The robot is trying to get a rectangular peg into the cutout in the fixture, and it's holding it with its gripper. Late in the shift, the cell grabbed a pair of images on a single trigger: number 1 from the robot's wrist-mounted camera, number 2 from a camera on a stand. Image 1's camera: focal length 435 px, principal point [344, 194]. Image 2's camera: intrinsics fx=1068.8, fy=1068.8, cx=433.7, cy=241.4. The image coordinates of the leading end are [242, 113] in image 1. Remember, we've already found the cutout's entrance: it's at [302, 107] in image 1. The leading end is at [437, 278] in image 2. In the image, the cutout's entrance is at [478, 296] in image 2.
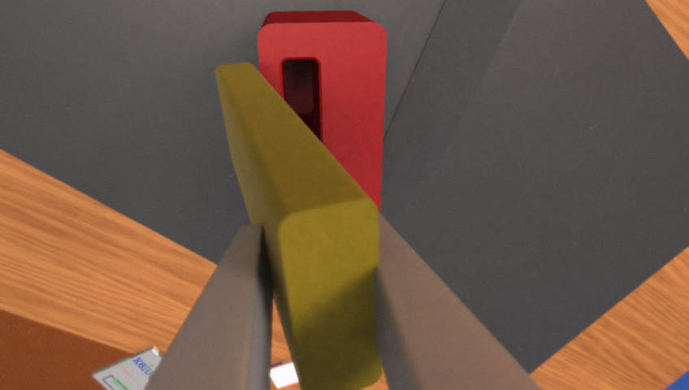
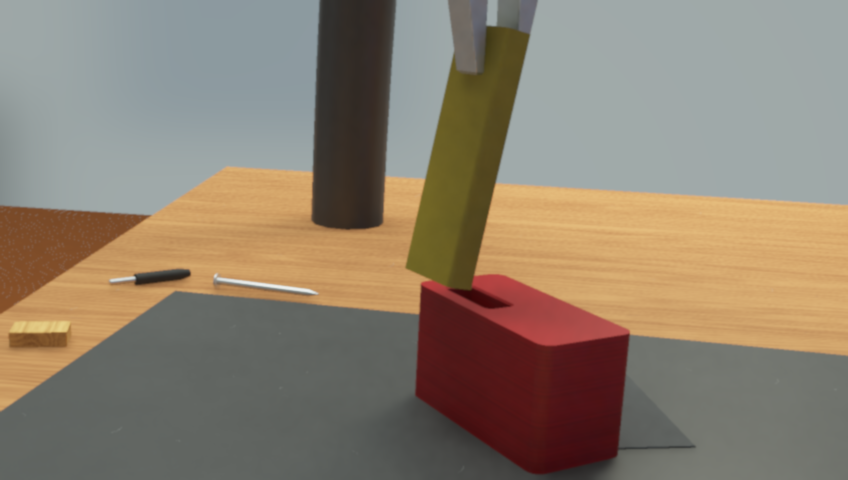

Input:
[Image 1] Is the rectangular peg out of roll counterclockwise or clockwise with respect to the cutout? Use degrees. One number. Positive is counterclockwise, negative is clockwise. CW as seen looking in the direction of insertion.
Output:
+3
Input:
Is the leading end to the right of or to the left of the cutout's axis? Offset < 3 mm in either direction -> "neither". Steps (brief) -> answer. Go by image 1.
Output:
Leading end at [242, 113], cutout at [302, 107]
Gap along the axis ≈ 10.9 mm
Pushed straight in, it lands at [244, 106]
Its miss has a component of 57.5 px left
Scale that way ≈ 2.44 px/mm
Offset = 57.5 / 2.44 = 23.6 mm
Answer: Left
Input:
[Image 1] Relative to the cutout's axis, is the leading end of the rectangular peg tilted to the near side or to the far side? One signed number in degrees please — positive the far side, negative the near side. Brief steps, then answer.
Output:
Leading end at [242, 113]
50 mm back along its center line: [263, 158]
If it were straight, that would be at [228, 163]
The difference has a component of 6.4 px to the near side
At about 3.17 px/mm, that's 6.4 / 3.17 = 2.0 mm
Its back end leans asin(2.0 / 50) = 2° that way, so its leading end points to the far side
Answer: +2
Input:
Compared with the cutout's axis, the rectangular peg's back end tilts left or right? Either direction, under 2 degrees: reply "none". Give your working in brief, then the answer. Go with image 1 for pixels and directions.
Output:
Leading end at [242, 113]
50 mm back along its center line: [263, 158]
If it were straight, that would be at [228, 163]
The difference has a component of 35.2 px right
At about 3.51 px/mm, that's 35.2 / 3.51 = 10.0 mm
Its back end leans asin(10.0 / 50) = 12° that way, so its leading end points left
Answer: Right
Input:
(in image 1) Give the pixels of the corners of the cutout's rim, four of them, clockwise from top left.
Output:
[281, 60], [318, 59], [321, 149], [287, 151]
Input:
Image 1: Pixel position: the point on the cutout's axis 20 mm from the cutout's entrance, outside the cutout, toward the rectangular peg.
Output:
[304, 121]
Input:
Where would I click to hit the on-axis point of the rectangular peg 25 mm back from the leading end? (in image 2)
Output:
[449, 227]
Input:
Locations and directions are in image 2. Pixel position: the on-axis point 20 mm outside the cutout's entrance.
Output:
[481, 256]
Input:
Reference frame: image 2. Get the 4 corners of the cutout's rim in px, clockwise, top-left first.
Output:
[444, 287], [469, 284], [514, 305], [488, 308]
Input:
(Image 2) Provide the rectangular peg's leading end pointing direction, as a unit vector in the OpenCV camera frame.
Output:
[-0.22, 0.97, 0.11]
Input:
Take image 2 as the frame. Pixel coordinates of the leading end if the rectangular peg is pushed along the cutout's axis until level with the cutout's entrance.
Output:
[436, 300]
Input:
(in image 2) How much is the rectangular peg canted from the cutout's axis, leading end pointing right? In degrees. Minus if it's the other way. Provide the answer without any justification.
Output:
-9
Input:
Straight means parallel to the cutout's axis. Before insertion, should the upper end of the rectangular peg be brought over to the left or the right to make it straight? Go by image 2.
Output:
left
